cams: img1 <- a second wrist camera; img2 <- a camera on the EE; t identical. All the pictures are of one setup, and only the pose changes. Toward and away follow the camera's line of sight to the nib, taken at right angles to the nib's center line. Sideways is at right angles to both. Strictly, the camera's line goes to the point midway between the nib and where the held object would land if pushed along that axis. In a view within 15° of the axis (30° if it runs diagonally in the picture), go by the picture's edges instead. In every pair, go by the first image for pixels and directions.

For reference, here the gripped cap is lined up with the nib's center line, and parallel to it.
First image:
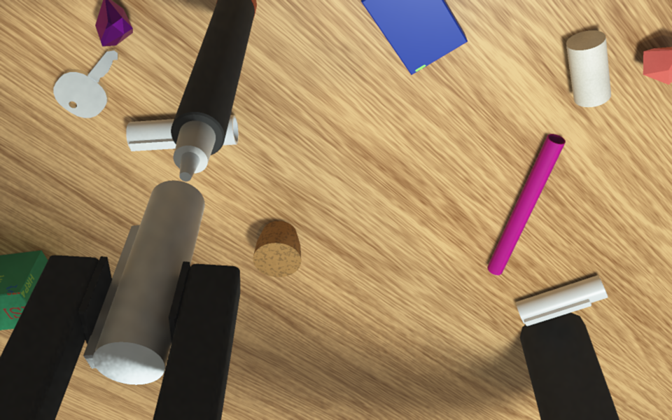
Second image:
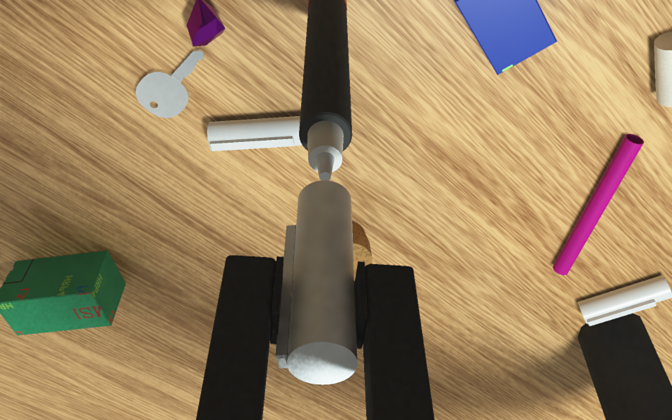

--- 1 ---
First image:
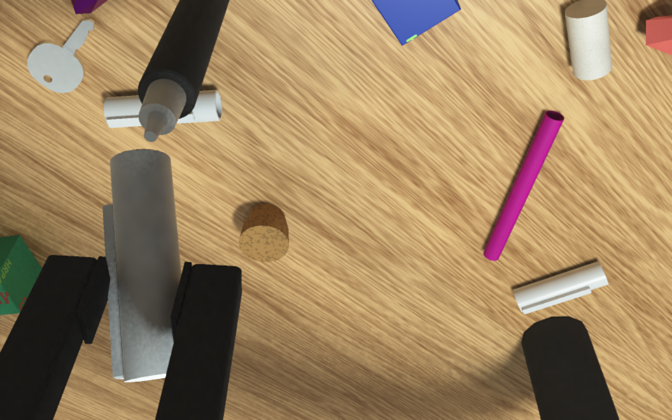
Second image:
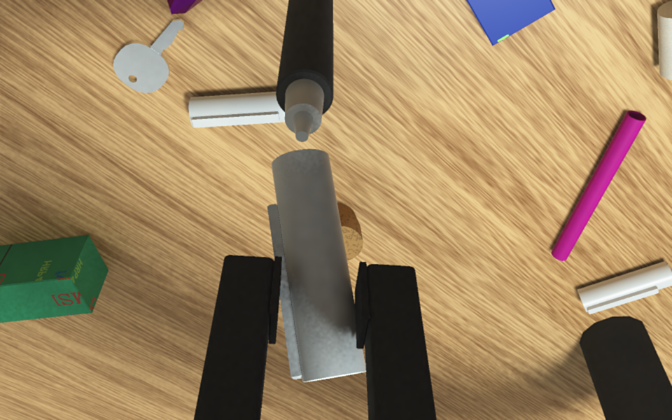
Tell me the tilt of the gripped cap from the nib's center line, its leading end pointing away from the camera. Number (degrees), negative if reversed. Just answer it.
-26
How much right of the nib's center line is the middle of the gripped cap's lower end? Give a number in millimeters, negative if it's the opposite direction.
0
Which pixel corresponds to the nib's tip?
[150, 136]
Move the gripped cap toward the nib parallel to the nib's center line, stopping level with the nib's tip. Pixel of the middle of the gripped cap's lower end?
[150, 136]
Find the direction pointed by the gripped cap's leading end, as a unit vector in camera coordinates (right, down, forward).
[-0.16, -0.95, 0.28]

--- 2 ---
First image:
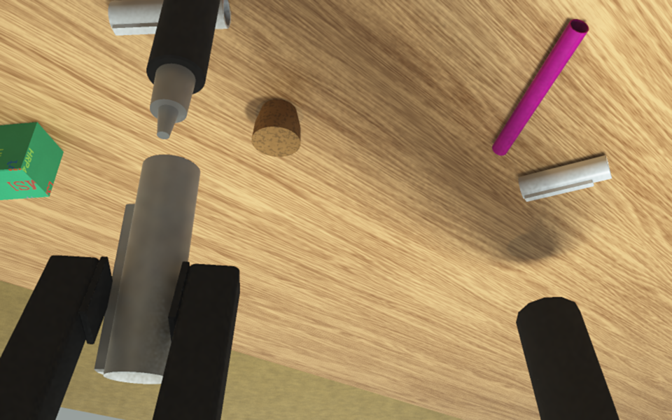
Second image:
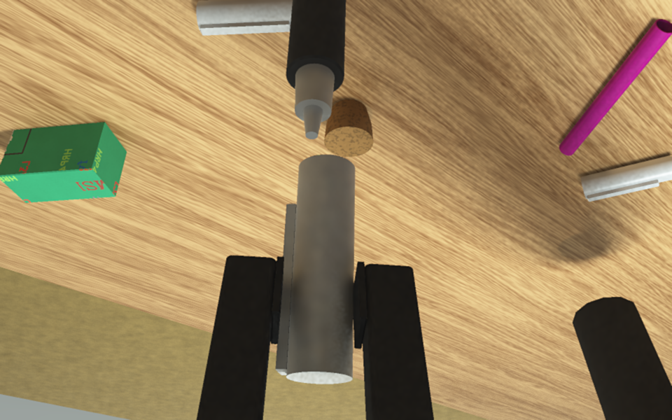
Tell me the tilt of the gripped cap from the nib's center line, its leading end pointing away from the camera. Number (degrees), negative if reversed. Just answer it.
-6
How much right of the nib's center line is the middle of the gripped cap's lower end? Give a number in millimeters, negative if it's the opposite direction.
4
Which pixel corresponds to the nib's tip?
[163, 135]
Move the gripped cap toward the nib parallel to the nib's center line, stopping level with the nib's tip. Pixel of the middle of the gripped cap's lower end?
[178, 133]
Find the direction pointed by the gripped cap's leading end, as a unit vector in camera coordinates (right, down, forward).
[0.03, -0.90, 0.44]
